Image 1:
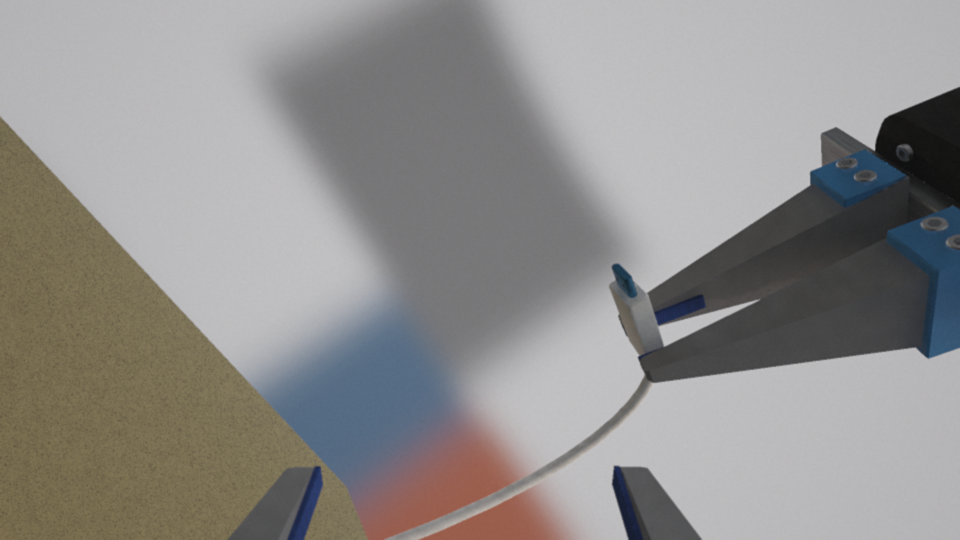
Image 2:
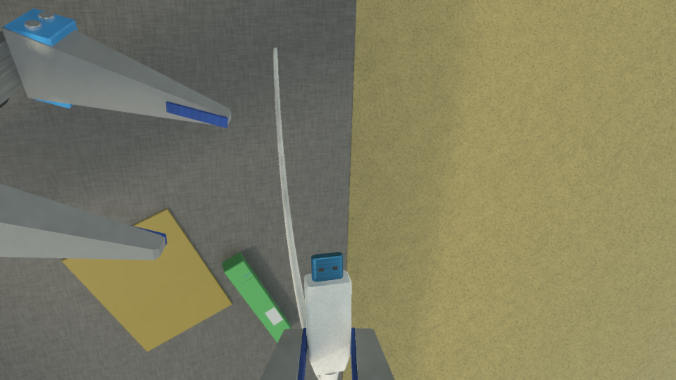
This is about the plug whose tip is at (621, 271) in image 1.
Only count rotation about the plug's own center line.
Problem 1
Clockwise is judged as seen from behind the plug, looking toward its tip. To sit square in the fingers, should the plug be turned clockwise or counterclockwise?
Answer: Counterclockwise

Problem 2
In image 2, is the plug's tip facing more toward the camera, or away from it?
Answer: Toward

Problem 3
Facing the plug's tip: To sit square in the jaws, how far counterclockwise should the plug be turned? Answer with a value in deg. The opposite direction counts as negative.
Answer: -11.4

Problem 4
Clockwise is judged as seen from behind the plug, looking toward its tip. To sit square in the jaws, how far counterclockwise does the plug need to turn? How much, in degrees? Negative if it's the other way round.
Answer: 11.4

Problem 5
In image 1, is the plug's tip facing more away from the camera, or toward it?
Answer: Toward

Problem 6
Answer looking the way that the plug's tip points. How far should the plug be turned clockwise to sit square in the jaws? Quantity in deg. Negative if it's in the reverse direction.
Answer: -11.4
